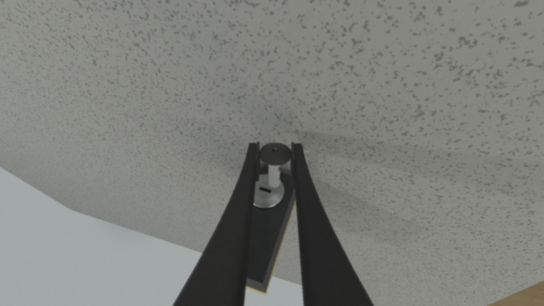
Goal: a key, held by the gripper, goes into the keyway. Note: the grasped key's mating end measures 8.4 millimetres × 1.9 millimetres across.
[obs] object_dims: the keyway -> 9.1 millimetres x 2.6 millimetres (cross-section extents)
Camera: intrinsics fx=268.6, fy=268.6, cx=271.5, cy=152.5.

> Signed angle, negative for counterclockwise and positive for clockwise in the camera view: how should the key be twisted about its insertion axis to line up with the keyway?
18°

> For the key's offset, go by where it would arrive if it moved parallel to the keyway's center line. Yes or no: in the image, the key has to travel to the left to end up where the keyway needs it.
Yes

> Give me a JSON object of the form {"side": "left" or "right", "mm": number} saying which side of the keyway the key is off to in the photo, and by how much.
{"side": "right", "mm": 7.0}

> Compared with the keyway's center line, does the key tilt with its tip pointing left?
yes

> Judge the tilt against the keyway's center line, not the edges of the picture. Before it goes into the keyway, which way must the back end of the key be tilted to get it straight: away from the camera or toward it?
The back end must be tilted 3° toward the camera.

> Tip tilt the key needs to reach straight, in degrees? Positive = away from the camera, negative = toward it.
+3°

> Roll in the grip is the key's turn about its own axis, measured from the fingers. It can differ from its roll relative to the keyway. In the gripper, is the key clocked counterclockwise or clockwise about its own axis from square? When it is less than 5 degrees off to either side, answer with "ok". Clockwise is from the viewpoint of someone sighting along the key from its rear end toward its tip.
ok

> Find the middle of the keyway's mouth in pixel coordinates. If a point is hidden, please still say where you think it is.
(265, 189)

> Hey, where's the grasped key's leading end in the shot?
(274, 186)

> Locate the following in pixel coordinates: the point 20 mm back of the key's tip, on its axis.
(275, 169)

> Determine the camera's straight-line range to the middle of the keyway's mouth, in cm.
19.4 cm

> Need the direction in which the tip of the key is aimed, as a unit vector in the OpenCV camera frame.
[0.00, 0.62, 0.78]

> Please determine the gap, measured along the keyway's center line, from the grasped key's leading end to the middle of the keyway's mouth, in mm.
4.8

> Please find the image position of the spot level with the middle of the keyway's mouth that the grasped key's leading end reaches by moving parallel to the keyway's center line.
(275, 189)
